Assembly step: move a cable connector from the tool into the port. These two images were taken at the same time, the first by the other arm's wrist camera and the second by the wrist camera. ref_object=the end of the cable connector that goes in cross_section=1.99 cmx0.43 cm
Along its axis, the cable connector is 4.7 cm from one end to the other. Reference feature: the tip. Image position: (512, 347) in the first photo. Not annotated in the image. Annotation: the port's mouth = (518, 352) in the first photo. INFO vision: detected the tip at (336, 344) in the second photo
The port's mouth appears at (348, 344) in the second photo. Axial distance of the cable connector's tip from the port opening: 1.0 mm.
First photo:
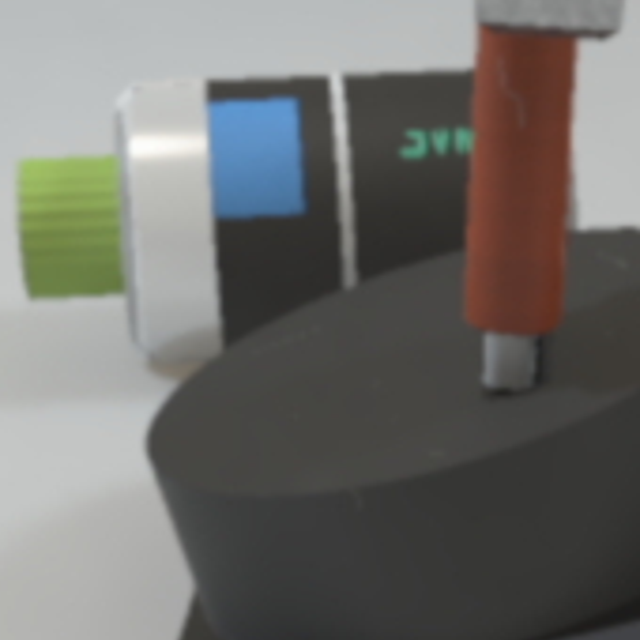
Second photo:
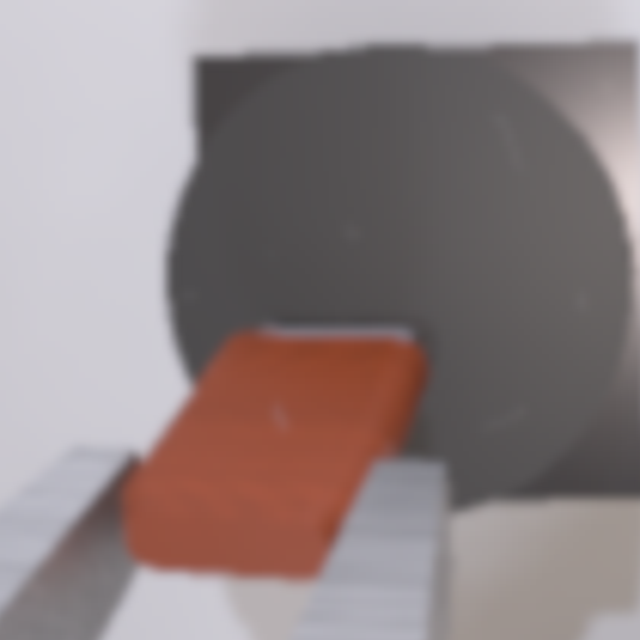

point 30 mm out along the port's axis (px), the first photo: (425, 45)
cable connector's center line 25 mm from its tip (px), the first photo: (526, 86)
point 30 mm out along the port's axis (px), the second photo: (289, 371)
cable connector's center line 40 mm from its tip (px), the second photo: (246, 507)
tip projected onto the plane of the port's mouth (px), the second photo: (337, 343)
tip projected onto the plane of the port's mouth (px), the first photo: (516, 357)
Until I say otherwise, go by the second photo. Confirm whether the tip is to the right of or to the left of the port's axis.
left
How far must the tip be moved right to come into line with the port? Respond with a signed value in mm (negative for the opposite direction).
1.4
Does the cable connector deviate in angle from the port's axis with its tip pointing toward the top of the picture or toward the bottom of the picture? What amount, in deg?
up, 19°
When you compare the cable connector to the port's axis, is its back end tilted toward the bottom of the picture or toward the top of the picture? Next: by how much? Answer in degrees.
down, 19°
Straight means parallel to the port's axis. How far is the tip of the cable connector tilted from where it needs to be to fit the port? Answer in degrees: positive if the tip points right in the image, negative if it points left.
+2°
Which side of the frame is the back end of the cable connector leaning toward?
Left
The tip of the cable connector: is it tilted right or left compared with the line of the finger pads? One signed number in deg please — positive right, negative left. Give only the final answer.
0
